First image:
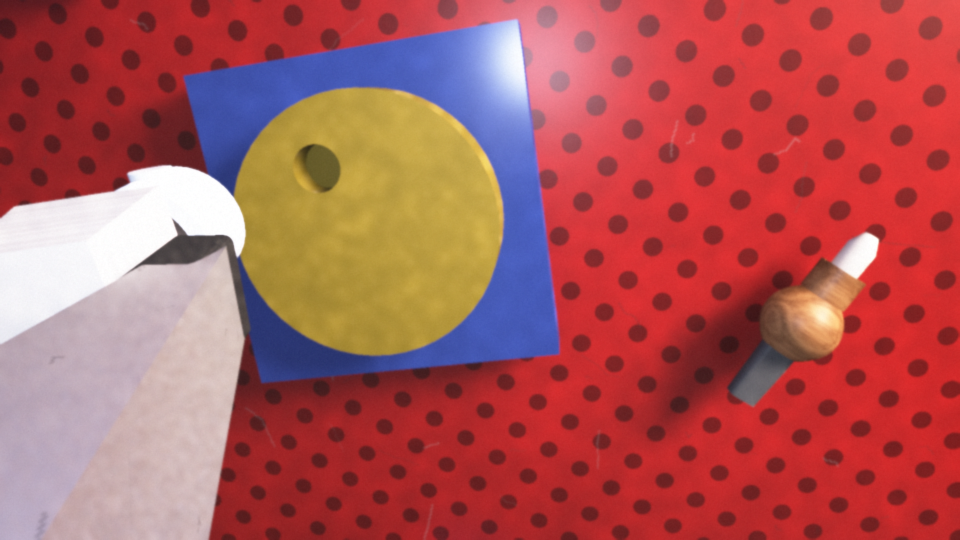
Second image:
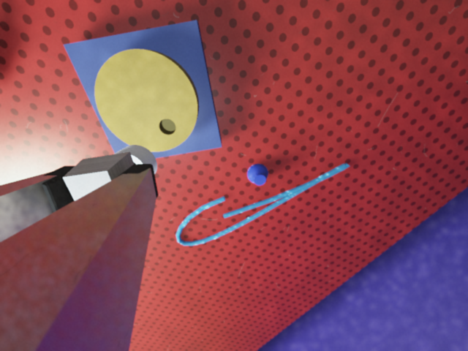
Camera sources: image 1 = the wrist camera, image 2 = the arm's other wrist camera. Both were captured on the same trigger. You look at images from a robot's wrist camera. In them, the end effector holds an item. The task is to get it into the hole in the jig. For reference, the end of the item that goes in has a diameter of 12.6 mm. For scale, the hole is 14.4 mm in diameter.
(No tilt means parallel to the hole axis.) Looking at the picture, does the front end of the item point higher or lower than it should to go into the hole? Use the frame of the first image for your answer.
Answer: higher
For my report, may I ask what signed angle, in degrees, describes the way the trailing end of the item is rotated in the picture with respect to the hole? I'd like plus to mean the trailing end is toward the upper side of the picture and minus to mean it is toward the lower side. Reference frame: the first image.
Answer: -8°
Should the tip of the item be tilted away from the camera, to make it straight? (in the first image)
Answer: No
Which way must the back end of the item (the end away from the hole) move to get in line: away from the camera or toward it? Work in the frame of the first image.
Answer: Away from the camera
